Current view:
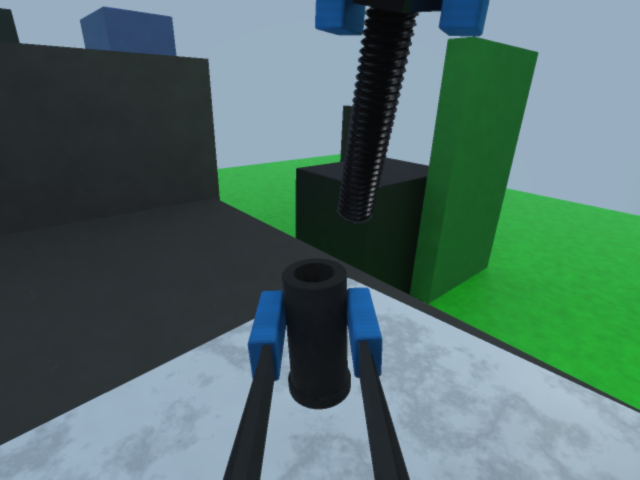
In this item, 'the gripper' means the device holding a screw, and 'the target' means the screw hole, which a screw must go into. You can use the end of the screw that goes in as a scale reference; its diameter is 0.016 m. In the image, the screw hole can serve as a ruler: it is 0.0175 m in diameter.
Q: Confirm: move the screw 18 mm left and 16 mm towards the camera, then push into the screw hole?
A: Not yet. Tilt the screw's tail end 7 deg left and 20 deg away from the camera, pivoting on its tip. Then make that move, and guide it straight in.
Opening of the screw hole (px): (314, 272)
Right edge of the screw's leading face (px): (371, 213)
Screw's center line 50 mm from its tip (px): (375, 99)
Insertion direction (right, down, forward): [0.04, 0.92, 0.39]
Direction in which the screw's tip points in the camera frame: [-0.08, 0.72, 0.69]
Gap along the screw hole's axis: 21 mm
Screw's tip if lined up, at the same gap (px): (311, 226)
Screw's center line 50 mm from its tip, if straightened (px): (354, 88)
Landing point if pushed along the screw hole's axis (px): (354, 255)
